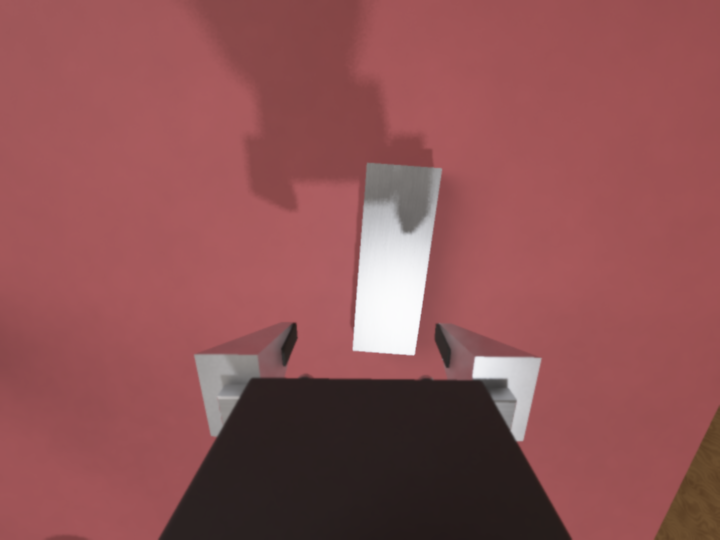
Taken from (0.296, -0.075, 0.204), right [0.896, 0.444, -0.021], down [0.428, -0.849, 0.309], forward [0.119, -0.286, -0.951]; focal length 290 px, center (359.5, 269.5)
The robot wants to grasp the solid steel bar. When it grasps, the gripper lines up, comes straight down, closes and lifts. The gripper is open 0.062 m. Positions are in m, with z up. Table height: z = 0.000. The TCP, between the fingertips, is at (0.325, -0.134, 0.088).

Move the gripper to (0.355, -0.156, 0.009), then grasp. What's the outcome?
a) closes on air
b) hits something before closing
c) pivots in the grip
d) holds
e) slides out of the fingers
c

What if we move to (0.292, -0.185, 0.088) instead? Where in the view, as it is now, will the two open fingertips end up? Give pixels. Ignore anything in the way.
(195, 384) and (321, 386)
